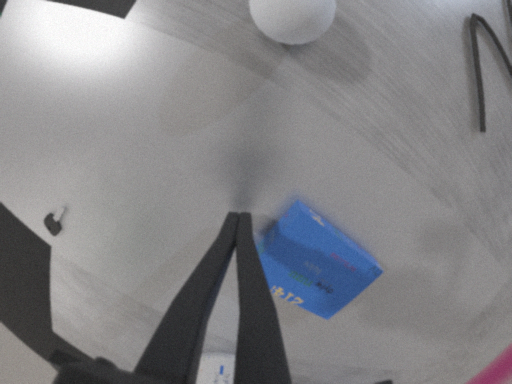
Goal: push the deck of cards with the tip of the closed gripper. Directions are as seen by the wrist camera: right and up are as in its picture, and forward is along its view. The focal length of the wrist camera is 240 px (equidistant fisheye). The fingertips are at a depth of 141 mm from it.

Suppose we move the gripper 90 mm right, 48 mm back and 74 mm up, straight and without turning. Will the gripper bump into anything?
No.

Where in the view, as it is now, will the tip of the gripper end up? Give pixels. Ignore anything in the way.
[415, 76]

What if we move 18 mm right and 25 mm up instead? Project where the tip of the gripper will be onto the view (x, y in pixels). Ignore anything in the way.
[269, 176]

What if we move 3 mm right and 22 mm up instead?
[244, 181]
